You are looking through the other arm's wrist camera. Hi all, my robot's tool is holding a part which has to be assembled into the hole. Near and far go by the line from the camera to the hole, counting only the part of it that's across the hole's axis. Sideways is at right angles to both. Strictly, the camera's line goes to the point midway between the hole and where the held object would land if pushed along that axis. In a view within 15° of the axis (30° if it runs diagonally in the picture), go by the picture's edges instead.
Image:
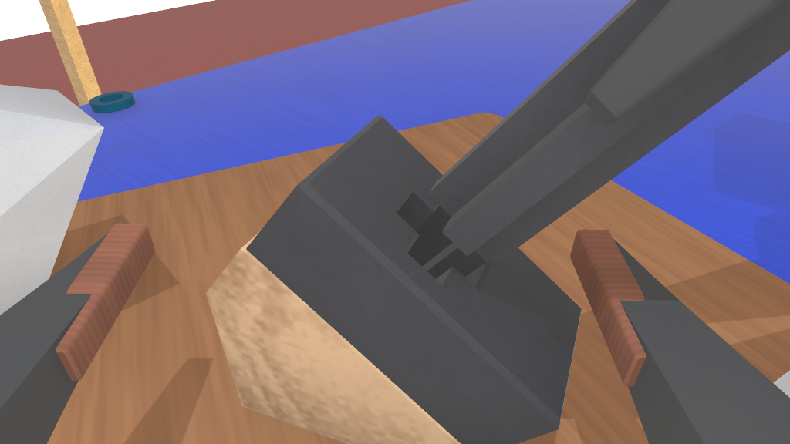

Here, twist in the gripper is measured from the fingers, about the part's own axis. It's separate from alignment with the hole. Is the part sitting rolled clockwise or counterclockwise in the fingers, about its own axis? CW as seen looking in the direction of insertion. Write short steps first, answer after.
Across its leading end, its midline runs from [432, 187] to [500, 253]
Square in the fingers, that would run from [436, 183] to [497, 258]
So it's rolled about 13° counterclockwise
=> counterclockwise
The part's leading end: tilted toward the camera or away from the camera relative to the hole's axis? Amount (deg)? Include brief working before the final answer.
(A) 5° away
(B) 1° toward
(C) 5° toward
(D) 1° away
If it were straight, the part would be seen about 56° from end-on
It's seen about 61° from end-on
Its back end leans 61 - 56 = 5° away from the camera, so its leading end points toward the camera
=> C
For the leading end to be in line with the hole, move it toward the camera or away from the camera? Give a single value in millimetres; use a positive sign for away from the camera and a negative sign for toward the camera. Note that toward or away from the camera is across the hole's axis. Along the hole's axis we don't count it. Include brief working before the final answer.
Leading end at [466, 220], hole at [445, 236]
Gap along the axis ≈ 5.9 mm
Pushed straight in, it lands at [448, 235]
Its miss has a component of 2.6 px away from the camera
Scale that way ≈ 2.88 px/mm
Offset = 2.6 / 2.88 = 0.9 mm
=> -0.9
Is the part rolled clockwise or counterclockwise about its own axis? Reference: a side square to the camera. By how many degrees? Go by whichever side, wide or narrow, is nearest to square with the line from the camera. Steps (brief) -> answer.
Across its leading end, its midline runs from [432, 187] to [500, 253]
Square to the camera, that would run from [436, 184] to [498, 258]
So it's rolled about 11° counterclockwise
=> counterclockwise, 11°
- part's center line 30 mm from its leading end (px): [588, 120]
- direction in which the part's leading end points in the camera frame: [-0.60, 0.56, 0.57]
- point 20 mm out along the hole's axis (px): [515, 181]
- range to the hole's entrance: 11.0 cm
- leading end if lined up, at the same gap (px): [464, 221]
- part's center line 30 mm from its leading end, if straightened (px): [586, 125]
